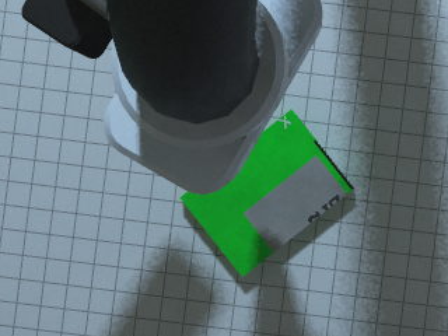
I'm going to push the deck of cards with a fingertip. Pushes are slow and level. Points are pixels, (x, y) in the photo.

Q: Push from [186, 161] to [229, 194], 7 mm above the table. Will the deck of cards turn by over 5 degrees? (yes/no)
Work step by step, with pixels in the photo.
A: In the photo, it goes mostly right.
The center of mass is at [267, 192].
The push's line passes below the center of mass.
Pushing right, below the center of mass, turns it counterclockwise.
Answer: yes
